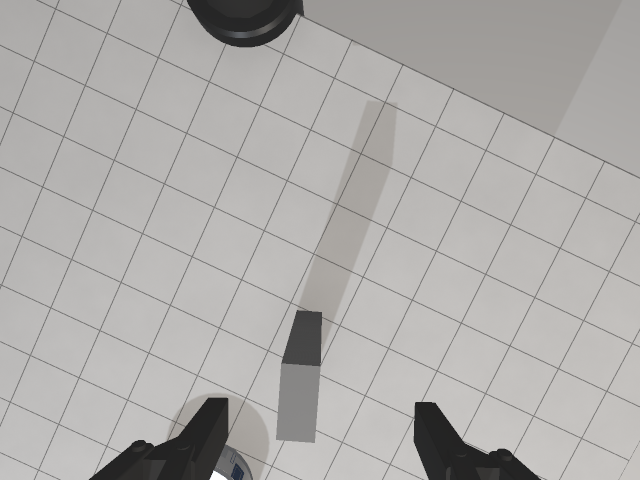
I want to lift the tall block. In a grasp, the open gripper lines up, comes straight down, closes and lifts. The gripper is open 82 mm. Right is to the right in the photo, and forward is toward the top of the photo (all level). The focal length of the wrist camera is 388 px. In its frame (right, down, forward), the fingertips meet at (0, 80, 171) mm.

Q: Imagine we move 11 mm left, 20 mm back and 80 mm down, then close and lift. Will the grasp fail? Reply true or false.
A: false

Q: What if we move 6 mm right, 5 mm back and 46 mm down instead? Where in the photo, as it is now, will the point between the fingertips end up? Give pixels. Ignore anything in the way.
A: (331, 385)

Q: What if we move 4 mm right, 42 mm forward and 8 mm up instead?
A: (331, 332)

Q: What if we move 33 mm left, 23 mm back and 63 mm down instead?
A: (267, 402)

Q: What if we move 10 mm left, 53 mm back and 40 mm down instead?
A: (303, 475)

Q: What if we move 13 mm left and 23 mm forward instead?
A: (292, 368)

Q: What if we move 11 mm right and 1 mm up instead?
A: (347, 421)

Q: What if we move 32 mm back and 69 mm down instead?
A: (322, 412)

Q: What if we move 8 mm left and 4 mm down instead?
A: (303, 415)
